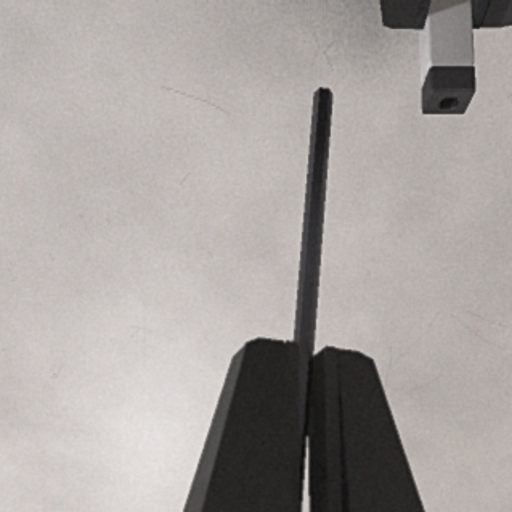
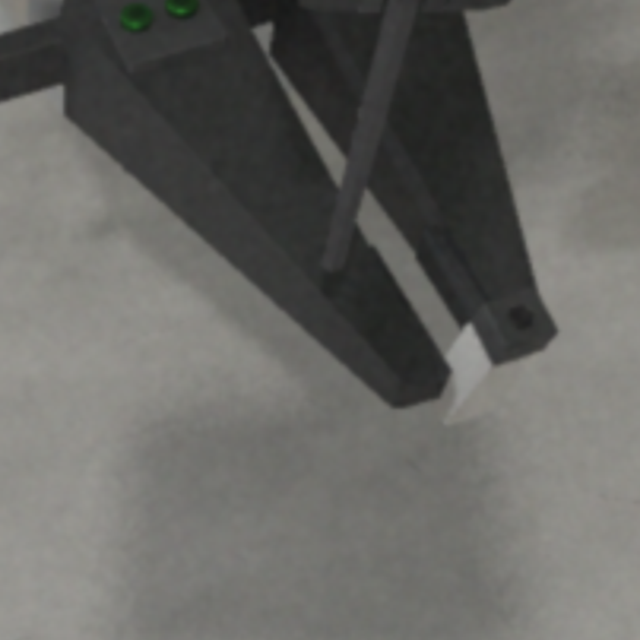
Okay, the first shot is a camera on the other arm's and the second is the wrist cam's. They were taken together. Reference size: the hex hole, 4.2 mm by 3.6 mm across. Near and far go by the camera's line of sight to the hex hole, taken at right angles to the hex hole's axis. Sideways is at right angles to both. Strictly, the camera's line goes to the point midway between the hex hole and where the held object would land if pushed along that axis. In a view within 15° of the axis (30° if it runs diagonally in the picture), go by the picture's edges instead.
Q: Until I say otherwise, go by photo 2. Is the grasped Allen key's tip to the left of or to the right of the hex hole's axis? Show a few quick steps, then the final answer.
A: Tip at (332, 262), hex hole at (521, 316)
Gap along the axis ≈ 6.4 mm
Pushed straight in, it lands at (320, 287)
Its miss has a component of 186.2 px to the left
Scale that way ≈ 7.39 px/mm
Offset = 186.2 / 7.39 = 25.2 mm
Answer: left

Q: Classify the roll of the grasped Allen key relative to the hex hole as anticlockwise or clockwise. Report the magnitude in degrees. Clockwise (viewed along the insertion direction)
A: Unclear from this view: probably between 6° clockwise and 24° anticlockwise. A closer look or another angle would help.

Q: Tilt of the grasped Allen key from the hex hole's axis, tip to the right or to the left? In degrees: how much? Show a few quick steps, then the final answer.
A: Tip at (332, 262)
30 mm back along its center line: (375, 104)
If it were straight, that would be at (403, 110)
The difference has a component of 26.9 px to the left
At about 9.14 px/mm, that's 26.9 / 9.14 = 2.9 mm
Its back end leans asin(2.9 / 30) = 6° that way, so its tip points to the right
Answer: 6° right
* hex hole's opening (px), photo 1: (448, 103)
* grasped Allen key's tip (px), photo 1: (323, 92)
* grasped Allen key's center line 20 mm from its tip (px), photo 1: (314, 202)
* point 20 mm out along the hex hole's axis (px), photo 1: (452, 204)
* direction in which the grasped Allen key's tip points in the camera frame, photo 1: [0.09, -0.97, 0.22]
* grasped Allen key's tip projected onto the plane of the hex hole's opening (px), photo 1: (323, 57)

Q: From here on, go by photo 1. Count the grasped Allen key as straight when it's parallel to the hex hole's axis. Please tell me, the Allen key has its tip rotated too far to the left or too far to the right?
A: Too far to the right.
